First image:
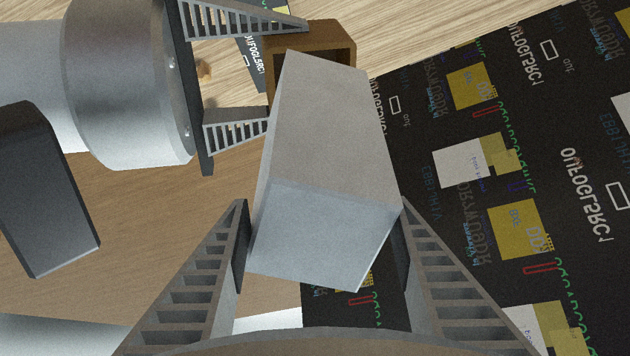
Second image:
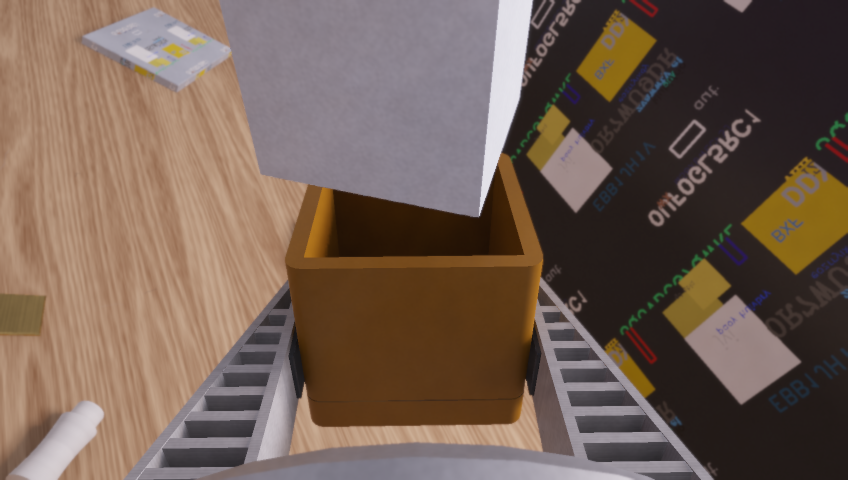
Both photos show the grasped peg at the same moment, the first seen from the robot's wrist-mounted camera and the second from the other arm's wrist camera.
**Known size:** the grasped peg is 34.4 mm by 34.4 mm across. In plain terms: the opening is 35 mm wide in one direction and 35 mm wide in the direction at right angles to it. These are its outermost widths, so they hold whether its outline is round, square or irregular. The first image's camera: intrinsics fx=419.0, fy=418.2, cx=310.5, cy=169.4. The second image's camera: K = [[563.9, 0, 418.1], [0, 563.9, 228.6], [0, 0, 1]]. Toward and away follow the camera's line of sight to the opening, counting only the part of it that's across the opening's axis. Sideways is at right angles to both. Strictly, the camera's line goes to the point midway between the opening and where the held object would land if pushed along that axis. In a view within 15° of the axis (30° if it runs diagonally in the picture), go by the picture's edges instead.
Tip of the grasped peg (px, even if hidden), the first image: (315, 95)
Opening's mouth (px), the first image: (312, 87)
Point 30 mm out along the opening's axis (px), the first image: (325, 117)
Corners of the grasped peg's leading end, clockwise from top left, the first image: (289, 51), (362, 71), (338, 134), (271, 117)
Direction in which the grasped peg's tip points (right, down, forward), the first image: [0.00, -0.58, 0.82]
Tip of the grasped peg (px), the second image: (401, 139)
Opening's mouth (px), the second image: (413, 200)
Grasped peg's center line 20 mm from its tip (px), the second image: (398, 24)
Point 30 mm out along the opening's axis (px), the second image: (411, 33)
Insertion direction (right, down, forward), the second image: [0.00, 0.84, 0.55]
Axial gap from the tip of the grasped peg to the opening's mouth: 0.0127 m
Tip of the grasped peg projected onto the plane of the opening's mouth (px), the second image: (402, 203)
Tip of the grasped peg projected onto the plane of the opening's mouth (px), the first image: (310, 83)

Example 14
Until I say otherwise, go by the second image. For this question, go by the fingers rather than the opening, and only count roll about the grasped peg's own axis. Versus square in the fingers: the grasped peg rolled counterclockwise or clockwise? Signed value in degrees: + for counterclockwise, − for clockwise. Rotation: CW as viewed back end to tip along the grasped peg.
-18

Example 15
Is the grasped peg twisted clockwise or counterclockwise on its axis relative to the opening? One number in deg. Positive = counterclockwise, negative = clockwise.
-18

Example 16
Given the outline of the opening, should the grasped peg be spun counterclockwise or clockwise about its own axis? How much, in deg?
Counterclockwise, 18°

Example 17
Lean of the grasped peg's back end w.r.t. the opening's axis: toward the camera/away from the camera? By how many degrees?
Toward, 10°

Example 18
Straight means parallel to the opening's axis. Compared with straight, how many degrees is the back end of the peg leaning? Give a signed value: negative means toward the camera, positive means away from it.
-10°

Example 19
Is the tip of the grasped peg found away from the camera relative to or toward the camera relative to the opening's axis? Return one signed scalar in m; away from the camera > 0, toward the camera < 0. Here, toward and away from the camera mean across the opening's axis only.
-0.0009

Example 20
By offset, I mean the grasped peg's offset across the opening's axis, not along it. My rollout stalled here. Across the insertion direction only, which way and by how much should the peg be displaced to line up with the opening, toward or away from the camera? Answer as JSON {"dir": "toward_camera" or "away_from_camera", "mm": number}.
{"dir": "away_from_camera", "mm": 0.9}

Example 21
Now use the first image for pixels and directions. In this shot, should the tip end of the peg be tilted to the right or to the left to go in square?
It should be tilted to the left.
